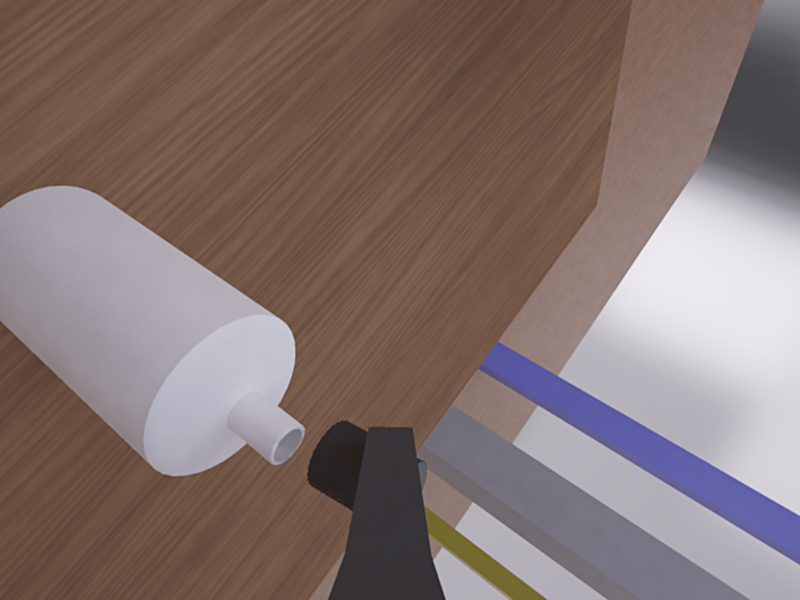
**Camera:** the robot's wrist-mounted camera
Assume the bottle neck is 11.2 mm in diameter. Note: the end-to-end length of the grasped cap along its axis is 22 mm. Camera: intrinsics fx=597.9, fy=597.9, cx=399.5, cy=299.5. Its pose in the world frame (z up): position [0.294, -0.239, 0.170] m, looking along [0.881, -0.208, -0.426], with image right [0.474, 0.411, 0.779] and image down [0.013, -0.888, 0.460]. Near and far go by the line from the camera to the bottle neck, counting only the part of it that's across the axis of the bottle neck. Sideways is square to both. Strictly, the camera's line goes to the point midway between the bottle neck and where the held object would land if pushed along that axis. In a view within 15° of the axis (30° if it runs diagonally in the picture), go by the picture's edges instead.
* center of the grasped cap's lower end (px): (330, 453)
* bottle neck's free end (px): (288, 445)
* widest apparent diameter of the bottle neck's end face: 49 px
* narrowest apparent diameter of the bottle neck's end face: 20 px
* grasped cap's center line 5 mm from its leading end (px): (347, 462)
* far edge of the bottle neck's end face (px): (296, 451)
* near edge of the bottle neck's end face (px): (279, 438)
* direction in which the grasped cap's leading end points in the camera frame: [-0.84, -0.33, 0.43]
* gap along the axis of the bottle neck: 8 mm
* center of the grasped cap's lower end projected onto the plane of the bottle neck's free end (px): (305, 433)
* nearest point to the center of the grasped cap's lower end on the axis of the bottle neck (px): (313, 465)
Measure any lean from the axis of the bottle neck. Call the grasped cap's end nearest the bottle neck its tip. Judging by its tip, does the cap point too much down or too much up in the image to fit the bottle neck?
down
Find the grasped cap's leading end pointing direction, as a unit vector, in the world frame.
[-0.02, -0.14, -0.99]
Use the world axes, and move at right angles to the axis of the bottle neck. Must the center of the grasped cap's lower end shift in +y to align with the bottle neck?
no
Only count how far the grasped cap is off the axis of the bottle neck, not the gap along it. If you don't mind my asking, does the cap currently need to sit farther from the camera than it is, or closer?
closer
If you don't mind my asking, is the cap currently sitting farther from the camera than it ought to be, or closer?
farther
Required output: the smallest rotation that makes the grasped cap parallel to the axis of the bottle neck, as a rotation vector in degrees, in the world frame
[8, -1, 0]
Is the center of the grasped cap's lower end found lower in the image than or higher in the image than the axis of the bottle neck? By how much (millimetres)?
higher, 5 mm
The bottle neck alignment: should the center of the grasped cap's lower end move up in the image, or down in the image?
down
